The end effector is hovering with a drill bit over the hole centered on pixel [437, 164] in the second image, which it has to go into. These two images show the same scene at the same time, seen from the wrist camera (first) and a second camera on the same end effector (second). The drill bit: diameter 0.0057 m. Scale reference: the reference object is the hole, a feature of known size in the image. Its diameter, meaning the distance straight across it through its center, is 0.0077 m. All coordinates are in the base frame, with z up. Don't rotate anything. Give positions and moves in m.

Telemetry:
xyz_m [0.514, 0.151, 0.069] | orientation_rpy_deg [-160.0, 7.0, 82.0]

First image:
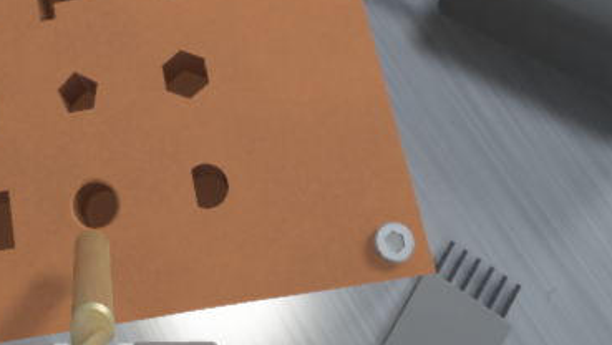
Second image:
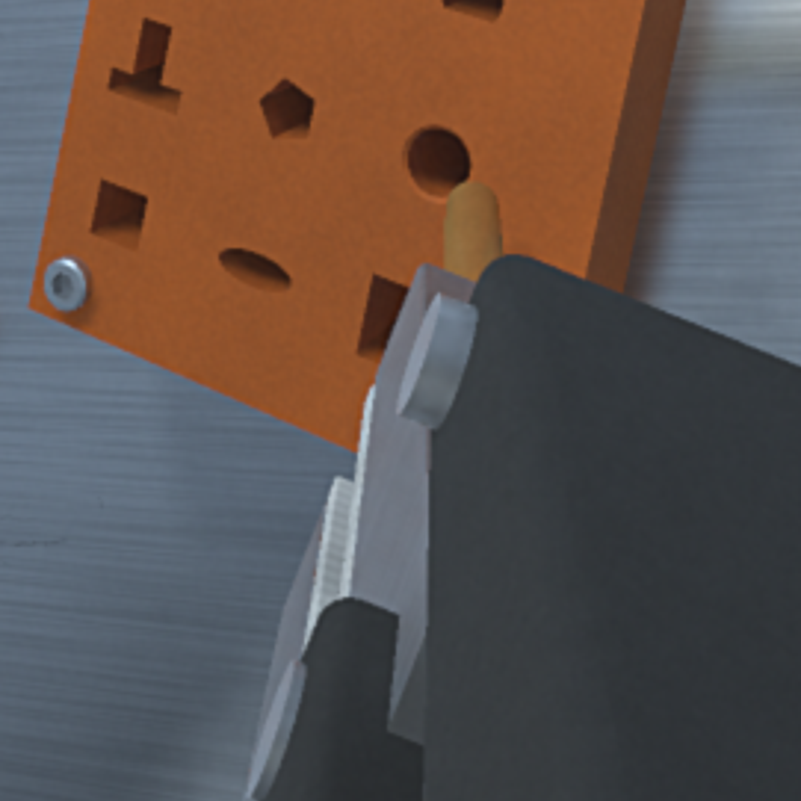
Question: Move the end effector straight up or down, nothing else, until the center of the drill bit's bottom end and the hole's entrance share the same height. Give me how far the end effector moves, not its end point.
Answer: [0.000, 0.000, -0.006]
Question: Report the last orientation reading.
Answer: [-160.0, 7.0, 82.0]
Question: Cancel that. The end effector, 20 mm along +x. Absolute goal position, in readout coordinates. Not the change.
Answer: [0.534, 0.151, 0.069]
